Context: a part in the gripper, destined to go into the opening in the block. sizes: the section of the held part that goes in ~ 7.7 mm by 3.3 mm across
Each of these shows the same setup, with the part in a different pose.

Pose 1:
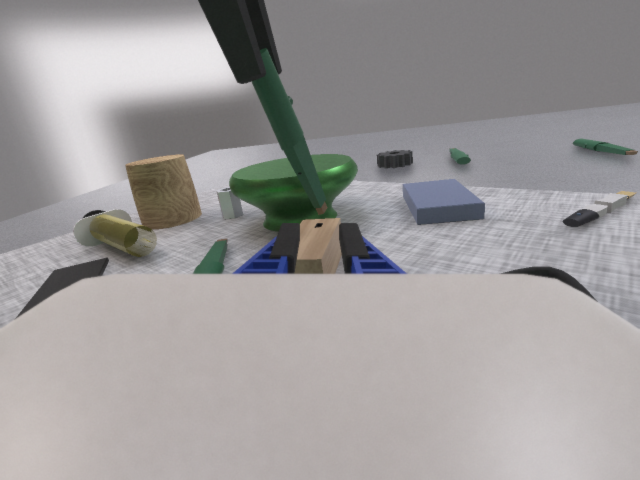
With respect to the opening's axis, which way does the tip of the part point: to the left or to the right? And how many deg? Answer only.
14 deg right
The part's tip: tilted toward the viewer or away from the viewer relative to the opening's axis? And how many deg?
18 deg away
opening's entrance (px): (318, 225)
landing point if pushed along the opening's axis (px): (325, 226)
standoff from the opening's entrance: 10.0 mm

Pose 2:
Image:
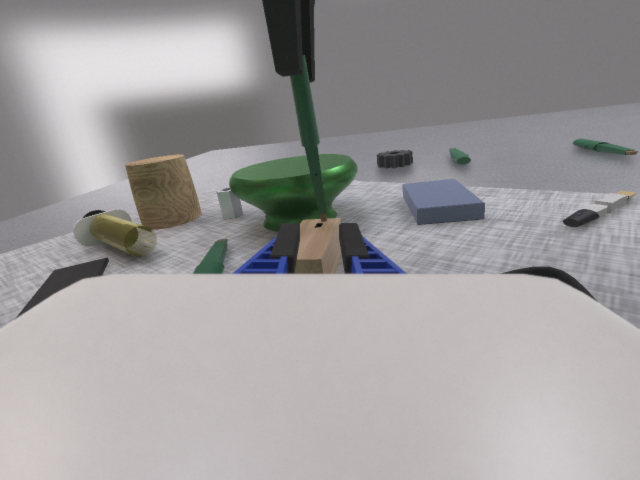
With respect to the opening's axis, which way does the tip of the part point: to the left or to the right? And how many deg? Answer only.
2 deg right
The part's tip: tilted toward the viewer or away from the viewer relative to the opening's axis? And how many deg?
8 deg away
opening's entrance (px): (318, 225)
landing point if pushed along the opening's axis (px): (324, 224)
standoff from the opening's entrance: 3.6 mm

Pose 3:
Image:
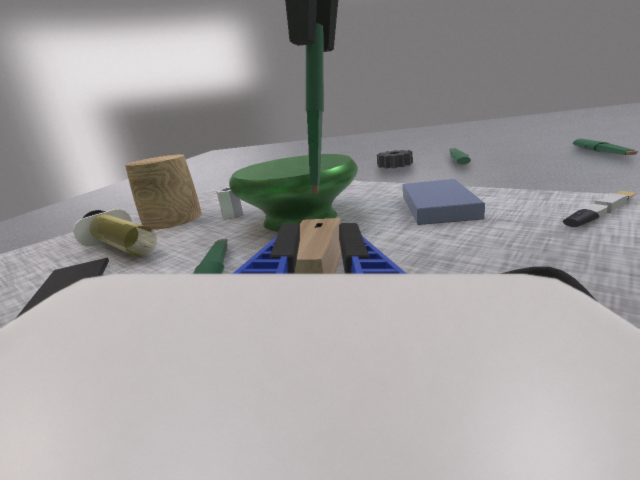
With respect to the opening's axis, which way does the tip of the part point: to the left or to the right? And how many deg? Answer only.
7 deg left
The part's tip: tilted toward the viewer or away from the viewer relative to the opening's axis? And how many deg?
3 deg toward
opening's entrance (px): (318, 225)
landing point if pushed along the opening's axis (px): (319, 222)
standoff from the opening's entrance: 18.7 mm

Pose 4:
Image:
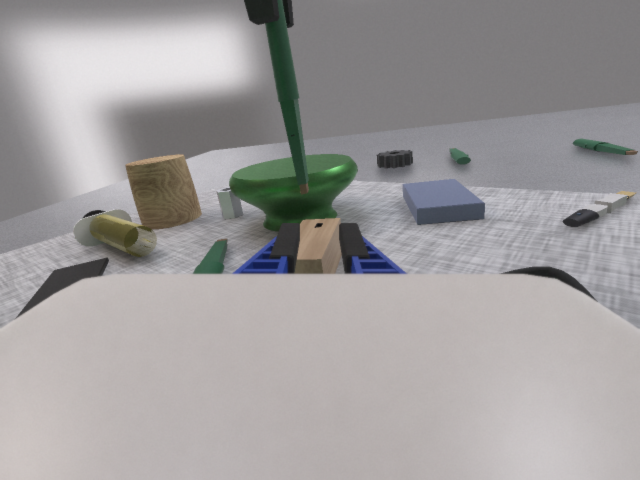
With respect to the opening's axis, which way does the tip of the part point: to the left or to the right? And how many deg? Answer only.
2 deg right
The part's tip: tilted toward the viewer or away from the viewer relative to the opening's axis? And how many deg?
1 deg away
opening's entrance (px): (318, 225)
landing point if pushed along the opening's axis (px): (311, 236)
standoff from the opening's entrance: 25.3 mm

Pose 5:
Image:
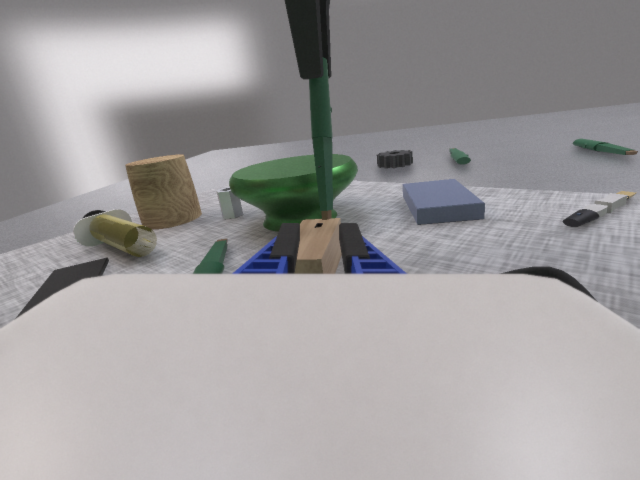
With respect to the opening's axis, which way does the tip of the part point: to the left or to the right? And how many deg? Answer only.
4 deg left
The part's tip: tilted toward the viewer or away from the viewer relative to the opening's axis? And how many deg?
11 deg toward
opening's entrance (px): (318, 225)
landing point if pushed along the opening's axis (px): (328, 226)
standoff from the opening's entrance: 4.6 mm

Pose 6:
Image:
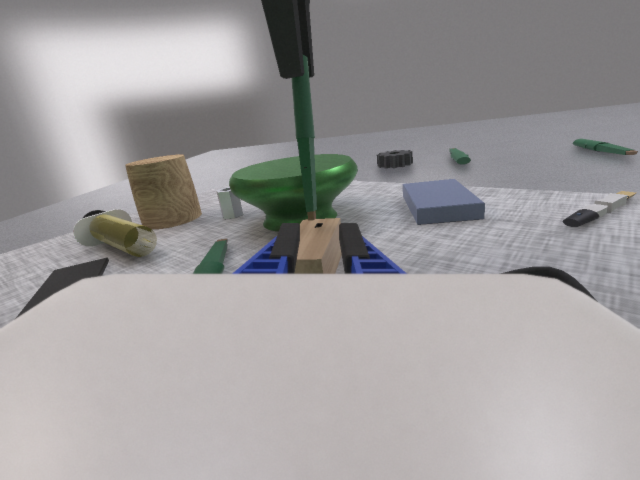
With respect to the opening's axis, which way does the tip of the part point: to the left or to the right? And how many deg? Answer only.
3 deg left
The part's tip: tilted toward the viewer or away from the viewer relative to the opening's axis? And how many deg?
8 deg toward
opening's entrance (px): (318, 225)
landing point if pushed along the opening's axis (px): (313, 227)
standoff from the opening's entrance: 5.4 mm
